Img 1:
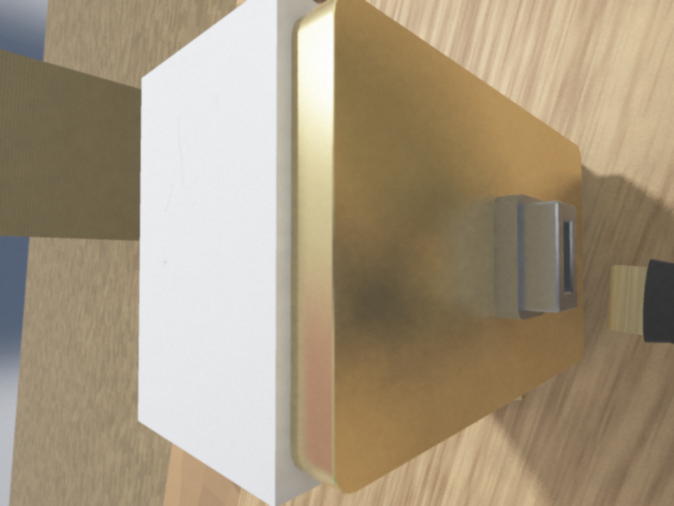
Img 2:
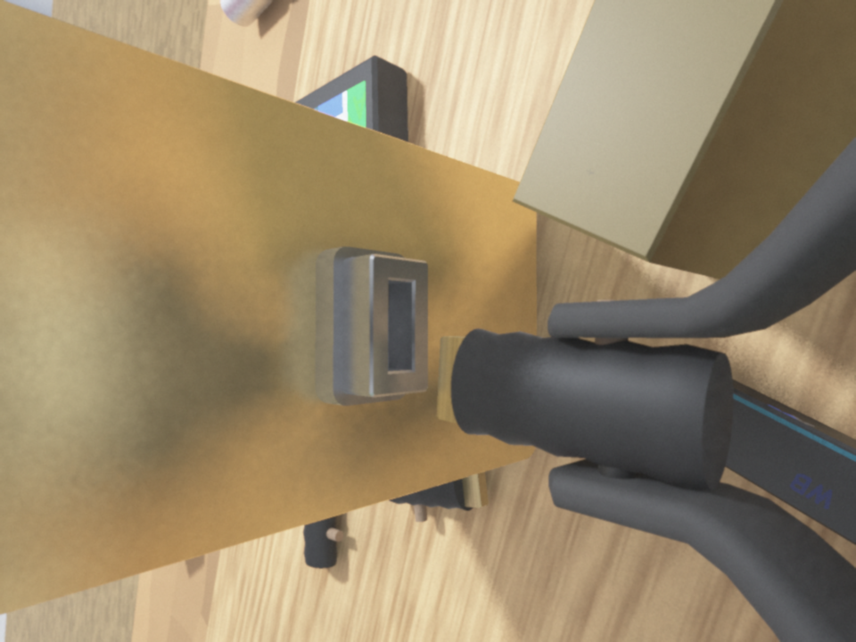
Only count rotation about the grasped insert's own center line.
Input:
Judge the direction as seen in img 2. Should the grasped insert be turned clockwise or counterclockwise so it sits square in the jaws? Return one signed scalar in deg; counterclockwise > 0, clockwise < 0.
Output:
0
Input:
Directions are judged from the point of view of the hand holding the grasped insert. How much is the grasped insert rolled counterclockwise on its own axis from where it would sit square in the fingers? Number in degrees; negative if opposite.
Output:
0
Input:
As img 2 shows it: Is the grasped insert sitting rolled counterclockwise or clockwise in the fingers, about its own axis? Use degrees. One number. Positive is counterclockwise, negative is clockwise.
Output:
0
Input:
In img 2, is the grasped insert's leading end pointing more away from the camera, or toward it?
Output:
away
